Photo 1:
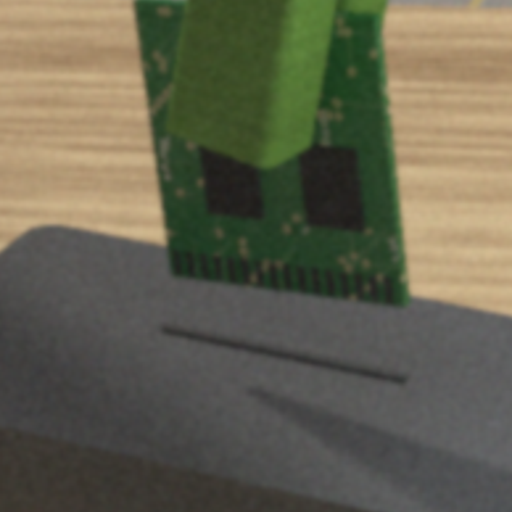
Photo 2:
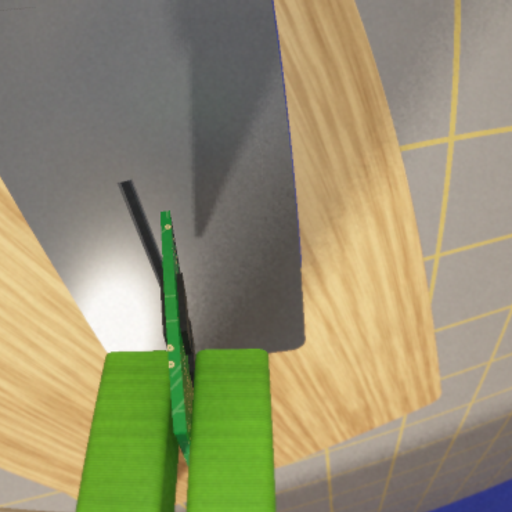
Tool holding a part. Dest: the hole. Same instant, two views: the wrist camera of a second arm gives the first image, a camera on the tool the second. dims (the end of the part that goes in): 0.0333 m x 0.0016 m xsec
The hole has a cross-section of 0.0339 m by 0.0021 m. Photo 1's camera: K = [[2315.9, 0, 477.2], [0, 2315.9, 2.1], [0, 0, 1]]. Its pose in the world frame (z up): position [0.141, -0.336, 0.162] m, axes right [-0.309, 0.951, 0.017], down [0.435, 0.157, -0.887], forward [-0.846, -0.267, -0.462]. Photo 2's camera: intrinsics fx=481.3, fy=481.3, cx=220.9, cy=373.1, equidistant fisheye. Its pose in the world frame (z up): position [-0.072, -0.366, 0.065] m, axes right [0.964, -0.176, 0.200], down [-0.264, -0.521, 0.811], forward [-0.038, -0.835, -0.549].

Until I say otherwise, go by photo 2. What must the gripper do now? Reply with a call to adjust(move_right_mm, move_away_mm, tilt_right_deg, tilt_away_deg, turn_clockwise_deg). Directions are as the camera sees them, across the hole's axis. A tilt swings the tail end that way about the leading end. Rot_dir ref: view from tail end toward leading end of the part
adjust(-5.6, 5.1, -5, -7, -8)
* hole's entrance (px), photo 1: (281, 352)
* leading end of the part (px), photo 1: (288, 290)
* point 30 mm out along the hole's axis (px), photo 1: (291, 135)
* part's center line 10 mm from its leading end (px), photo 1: (279, 216)
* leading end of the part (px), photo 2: (176, 271)
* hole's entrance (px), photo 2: (149, 245)
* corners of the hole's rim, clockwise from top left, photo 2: (120, 183), (130, 181), (174, 295), (165, 296)
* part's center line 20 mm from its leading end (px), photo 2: (183, 366)
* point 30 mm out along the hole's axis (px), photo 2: (140, 361)
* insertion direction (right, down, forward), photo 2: [-0.04, -0.84, 0.54]
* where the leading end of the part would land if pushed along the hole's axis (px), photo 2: (177, 228)
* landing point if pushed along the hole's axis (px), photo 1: (284, 380)

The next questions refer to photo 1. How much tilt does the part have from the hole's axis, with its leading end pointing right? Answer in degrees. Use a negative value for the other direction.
+8.7
